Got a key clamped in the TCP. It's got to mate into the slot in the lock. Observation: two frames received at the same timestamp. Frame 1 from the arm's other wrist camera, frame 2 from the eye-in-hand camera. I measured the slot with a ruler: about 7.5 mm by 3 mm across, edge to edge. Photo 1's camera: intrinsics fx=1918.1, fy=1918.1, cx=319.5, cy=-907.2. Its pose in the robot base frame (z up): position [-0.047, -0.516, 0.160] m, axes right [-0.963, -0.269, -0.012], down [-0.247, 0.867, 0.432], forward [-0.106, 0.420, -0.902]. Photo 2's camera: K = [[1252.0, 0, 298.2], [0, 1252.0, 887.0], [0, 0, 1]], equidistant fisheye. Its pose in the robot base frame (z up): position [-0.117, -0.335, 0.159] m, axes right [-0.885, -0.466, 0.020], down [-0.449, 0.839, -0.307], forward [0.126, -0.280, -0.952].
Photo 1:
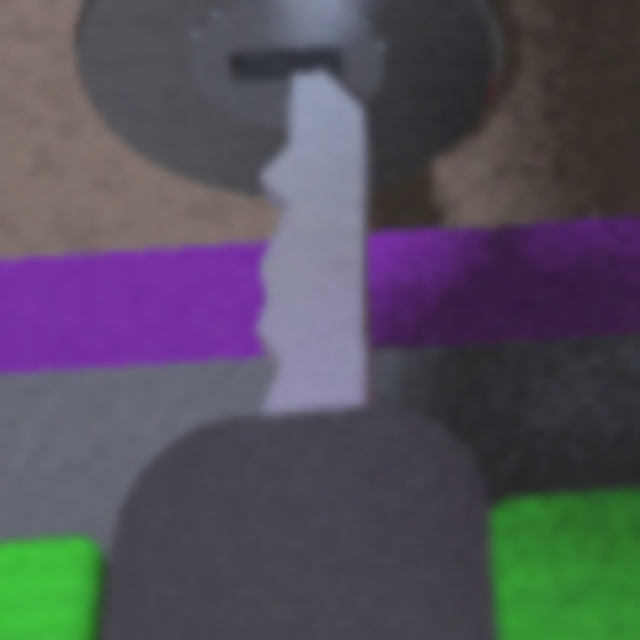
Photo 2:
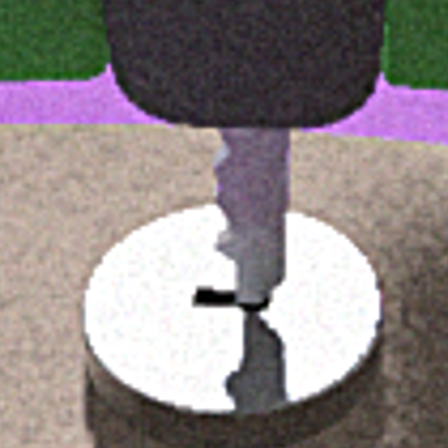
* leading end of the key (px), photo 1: (312, 85)
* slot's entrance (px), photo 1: (286, 63)
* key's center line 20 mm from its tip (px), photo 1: (307, 408)
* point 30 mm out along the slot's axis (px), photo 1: (270, 581)
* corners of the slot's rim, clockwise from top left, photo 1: (226, 52), (340, 43), (345, 74), (233, 82)
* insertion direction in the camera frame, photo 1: [0.01, -0.43, 0.90]
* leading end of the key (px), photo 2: (249, 295)
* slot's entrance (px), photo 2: (232, 299)
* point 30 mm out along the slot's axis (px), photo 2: (224, 35)
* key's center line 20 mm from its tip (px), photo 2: (247, 126)
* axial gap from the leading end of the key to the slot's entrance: 1.3 mm
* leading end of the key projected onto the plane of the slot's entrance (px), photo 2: (249, 304)
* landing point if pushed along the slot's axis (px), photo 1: (313, 67)

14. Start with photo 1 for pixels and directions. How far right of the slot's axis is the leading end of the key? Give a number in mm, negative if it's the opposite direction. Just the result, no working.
1.7

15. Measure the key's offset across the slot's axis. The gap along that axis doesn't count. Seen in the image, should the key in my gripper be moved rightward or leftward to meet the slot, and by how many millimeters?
Leftward, 1.7 mm

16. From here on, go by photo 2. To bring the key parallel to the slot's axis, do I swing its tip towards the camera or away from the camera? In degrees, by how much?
0.0 degrees
